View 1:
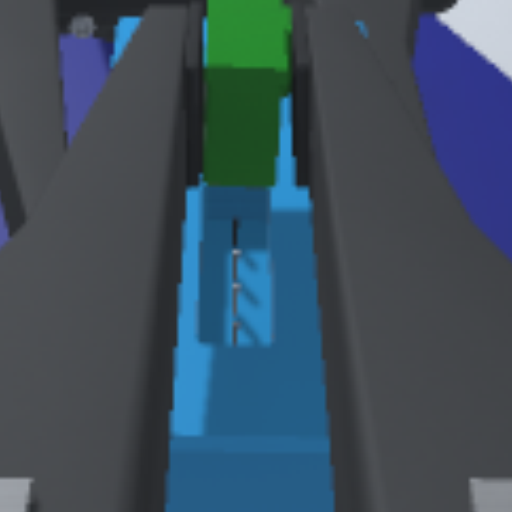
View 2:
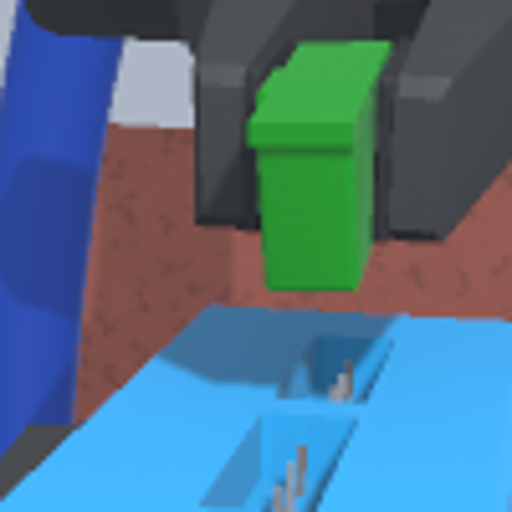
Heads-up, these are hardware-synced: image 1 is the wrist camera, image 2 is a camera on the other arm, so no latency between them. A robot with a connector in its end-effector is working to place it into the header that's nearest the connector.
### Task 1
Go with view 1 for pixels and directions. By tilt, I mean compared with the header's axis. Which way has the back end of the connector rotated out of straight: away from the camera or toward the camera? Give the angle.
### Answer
Away from the camera, 11.0°

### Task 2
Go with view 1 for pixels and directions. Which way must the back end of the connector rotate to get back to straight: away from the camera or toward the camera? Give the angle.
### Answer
Toward the camera, 11.0°

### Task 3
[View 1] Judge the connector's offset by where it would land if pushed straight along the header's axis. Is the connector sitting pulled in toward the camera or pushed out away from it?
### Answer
Pushed out away from the camera, 7.4 mm.

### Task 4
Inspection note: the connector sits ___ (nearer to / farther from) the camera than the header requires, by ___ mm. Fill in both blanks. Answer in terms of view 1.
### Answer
Farther from, 7.4 mm

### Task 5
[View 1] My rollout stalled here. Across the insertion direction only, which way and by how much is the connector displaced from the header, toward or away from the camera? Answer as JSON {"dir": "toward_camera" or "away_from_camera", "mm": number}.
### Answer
{"dir": "away_from_camera", "mm": 7.4}

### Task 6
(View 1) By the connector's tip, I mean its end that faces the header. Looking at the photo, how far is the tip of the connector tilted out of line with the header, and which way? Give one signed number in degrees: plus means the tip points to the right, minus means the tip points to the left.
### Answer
-2.0°

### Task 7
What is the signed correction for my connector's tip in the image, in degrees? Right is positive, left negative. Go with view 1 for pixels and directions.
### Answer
2.0°
